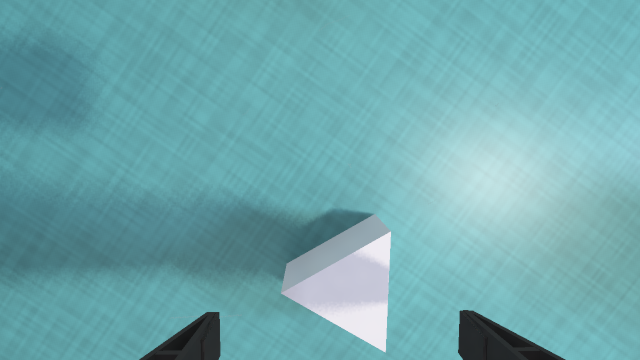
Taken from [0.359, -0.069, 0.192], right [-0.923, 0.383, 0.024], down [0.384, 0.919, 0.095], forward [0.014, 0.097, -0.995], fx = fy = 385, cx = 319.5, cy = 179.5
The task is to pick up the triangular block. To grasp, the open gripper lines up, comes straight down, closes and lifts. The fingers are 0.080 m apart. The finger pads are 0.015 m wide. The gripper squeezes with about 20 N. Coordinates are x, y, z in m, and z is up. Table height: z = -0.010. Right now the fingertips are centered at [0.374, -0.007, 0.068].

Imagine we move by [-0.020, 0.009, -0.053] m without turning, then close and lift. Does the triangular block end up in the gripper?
No.

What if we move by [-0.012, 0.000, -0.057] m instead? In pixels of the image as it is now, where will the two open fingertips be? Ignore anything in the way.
[271, 265] and [436, 264]

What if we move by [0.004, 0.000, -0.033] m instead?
[230, 298] and [420, 297]

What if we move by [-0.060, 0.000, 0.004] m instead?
[390, 268] and [635, 267]

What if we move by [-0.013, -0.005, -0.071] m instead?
[270, 247] and [425, 247]

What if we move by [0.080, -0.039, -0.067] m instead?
[73, 259] and [234, 258]

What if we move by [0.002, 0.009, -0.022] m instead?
[239, 328] and [441, 326]

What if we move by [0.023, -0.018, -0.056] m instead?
[188, 261] and [356, 260]

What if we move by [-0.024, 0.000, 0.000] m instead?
[287, 305] and [526, 304]
